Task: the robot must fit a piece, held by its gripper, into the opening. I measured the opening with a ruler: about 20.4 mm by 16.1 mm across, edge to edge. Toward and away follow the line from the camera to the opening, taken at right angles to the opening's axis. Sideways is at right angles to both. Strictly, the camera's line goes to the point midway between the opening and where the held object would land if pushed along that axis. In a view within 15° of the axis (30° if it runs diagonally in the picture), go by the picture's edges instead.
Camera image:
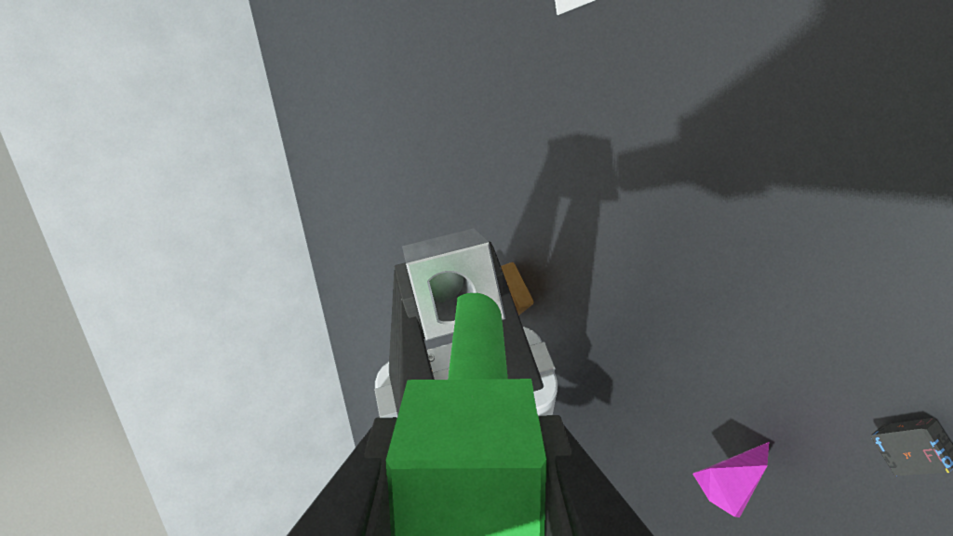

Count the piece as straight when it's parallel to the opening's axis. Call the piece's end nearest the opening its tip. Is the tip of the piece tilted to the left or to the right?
The tip is tilted to the right.
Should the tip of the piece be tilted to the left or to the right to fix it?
The tip should be tilted to the left.
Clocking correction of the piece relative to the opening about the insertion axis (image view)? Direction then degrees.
CCW 11 deg
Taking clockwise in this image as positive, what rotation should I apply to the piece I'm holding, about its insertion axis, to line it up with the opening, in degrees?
-11°
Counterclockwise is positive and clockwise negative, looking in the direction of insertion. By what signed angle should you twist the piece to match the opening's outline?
+11°
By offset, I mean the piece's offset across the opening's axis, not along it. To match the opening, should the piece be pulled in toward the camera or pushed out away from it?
Pulled in
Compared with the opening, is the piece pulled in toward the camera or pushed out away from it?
Pushed out
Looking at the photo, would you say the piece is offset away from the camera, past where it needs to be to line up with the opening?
Yes
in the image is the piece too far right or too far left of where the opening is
too far right
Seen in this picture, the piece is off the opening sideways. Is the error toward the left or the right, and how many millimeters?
Toward the right, 5 mm
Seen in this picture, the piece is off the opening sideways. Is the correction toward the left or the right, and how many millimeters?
Toward the left, 5 mm
